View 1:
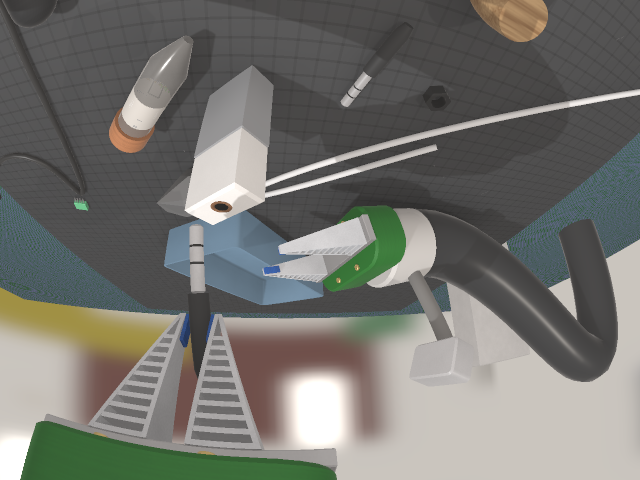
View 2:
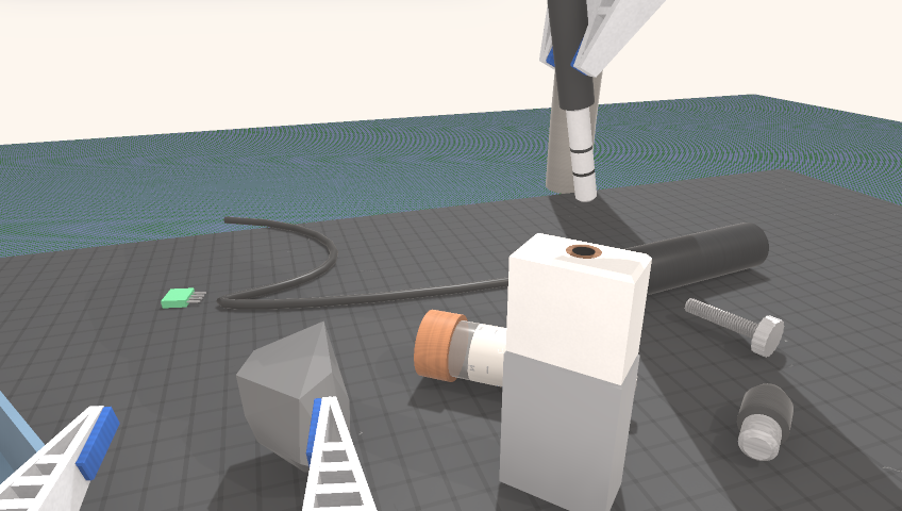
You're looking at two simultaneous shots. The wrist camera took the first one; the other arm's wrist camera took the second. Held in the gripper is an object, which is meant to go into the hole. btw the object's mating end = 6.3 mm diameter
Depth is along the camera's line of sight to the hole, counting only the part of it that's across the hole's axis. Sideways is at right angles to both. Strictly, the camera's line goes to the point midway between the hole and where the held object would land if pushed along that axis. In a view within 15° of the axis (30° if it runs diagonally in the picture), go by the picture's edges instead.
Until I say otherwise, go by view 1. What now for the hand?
Swing the object's rear end 8° left and 13° toward the camera, pivoting on its tip. Move the object 11 mm right and 3 mm away from the camera. Then push it straight in.
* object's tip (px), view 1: [196, 225]
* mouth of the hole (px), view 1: [221, 207]
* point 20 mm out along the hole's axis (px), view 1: [217, 245]
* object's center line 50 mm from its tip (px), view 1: [201, 339]
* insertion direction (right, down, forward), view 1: [-0.05, -0.91, 0.42]
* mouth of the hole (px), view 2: [583, 251]
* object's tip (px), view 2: [586, 198]
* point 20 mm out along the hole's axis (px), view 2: [589, 186]
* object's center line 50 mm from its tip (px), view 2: [569, 29]
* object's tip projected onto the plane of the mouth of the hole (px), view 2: [582, 237]
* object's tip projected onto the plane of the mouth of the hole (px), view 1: [199, 201]
